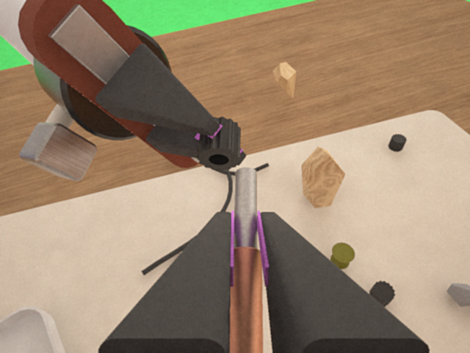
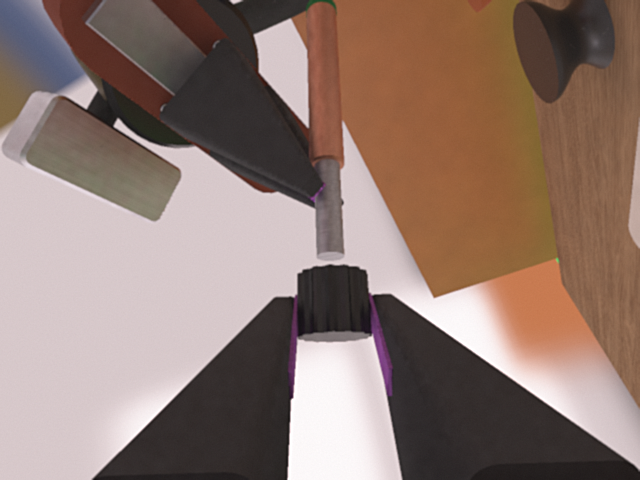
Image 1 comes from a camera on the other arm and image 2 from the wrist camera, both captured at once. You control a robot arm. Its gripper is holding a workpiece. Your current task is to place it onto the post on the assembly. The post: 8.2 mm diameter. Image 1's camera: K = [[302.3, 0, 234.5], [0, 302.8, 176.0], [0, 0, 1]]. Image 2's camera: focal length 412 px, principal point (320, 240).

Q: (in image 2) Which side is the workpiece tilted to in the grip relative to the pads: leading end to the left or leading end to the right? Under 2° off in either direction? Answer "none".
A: none

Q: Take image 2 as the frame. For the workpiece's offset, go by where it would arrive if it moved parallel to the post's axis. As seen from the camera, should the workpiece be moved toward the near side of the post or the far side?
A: far

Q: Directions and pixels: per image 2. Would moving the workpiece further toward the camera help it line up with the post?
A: No

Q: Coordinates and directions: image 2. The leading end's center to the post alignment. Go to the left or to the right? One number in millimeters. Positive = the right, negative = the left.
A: 0
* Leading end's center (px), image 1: (218, 159)
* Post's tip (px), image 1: (246, 172)
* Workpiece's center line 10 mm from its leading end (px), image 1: (220, 140)
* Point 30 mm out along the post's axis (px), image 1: (246, 112)
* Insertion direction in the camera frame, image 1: [-0.03, 0.87, -0.49]
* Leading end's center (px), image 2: (332, 274)
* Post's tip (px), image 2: (330, 256)
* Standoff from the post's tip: 9 mm
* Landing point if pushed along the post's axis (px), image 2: (330, 241)
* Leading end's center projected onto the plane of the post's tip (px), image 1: (217, 179)
